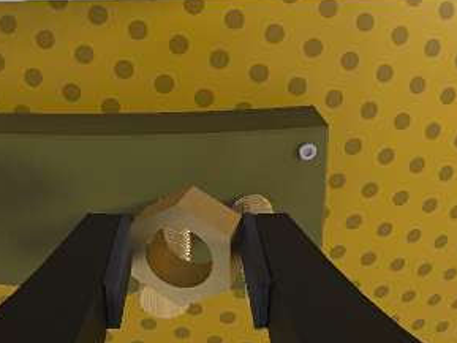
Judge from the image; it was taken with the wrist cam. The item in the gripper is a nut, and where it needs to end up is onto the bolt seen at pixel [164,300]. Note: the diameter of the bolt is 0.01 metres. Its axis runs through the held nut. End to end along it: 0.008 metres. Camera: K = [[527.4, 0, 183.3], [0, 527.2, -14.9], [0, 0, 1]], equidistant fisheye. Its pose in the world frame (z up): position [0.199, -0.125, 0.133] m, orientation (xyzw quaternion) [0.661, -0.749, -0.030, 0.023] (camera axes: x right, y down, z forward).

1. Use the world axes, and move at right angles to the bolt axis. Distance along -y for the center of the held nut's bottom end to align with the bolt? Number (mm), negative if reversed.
-7

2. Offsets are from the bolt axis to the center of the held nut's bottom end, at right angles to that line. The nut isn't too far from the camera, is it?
No, it isn't.

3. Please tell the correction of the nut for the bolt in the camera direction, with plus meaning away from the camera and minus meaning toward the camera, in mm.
+17 mm

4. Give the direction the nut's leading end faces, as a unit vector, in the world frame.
[-0.11, -0.29, -0.95]

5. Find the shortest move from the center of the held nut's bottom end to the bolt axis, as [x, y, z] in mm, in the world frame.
[-15.8, 7.4, 0.0]

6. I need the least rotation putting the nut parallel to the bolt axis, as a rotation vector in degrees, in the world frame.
[17, -7, 0]

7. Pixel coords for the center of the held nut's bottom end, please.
[194, 235]

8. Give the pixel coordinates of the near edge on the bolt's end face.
[164, 280]

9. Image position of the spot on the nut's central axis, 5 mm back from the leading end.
[185, 248]

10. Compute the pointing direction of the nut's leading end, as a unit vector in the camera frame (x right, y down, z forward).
[0.31, 0.00, 0.95]

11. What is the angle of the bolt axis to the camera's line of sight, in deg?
38.6 degrees

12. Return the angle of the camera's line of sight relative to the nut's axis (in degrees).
31.3 degrees

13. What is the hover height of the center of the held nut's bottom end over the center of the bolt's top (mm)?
3 mm

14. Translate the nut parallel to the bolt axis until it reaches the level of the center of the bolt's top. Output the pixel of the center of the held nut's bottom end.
[194, 226]

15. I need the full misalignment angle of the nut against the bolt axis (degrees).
18.2 degrees
